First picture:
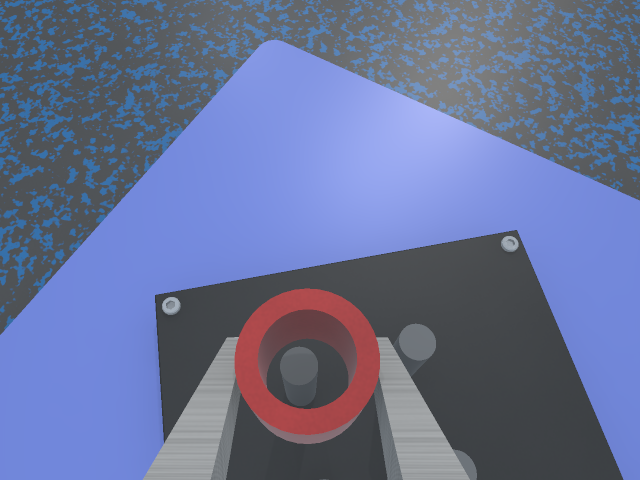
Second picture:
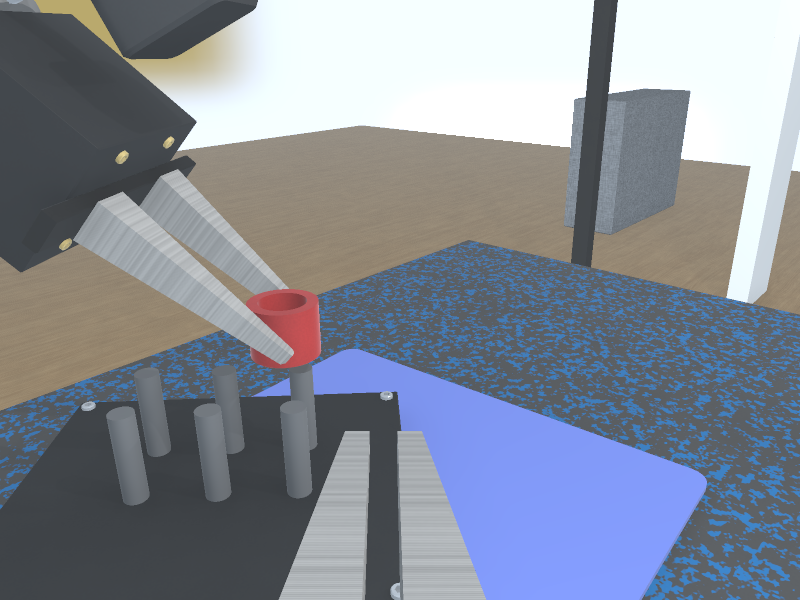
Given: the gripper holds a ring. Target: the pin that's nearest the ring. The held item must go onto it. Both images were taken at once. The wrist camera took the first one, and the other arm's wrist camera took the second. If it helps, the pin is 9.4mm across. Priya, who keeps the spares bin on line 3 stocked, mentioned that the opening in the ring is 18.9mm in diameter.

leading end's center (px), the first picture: [307, 379]
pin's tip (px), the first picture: [299, 365]
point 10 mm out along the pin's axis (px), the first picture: [298, 356]
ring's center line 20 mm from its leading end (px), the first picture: [307, 359]
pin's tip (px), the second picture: [300, 367]
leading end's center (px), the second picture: [286, 352]
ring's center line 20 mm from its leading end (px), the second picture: [282, 305]
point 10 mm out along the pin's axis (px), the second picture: [298, 345]
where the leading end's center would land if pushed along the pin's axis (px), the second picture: [287, 369]
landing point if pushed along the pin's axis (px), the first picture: [307, 385]

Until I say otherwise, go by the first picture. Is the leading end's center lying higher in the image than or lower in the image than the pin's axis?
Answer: lower

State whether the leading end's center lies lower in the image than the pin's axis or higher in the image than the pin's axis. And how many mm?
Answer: lower, 4.6 mm

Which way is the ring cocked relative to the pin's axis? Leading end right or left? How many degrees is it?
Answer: 0°

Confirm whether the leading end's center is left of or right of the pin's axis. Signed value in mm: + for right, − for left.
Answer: 2.2

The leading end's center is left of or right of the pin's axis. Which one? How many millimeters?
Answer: right, 2.2 mm
